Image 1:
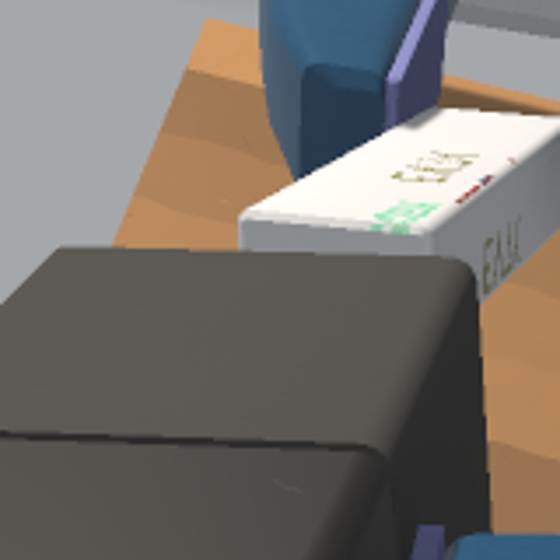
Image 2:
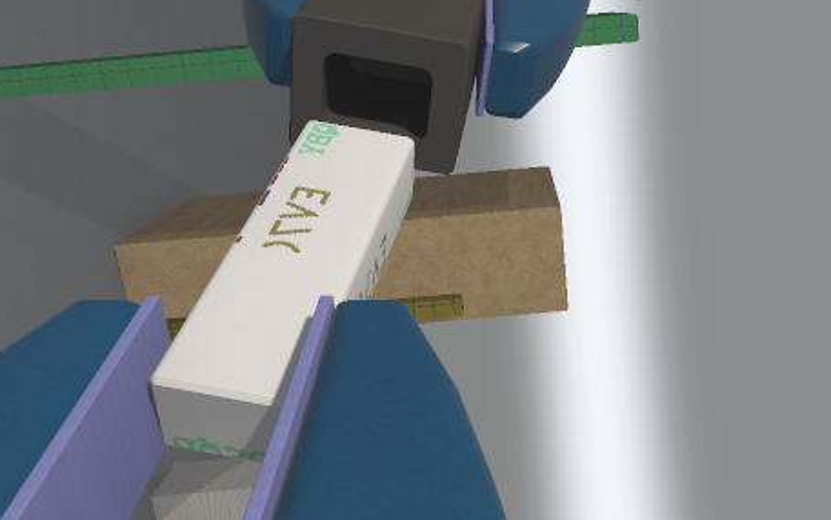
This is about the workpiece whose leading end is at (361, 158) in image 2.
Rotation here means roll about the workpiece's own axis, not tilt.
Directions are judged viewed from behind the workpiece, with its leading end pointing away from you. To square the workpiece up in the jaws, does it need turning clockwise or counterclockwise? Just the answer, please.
counterclockwise
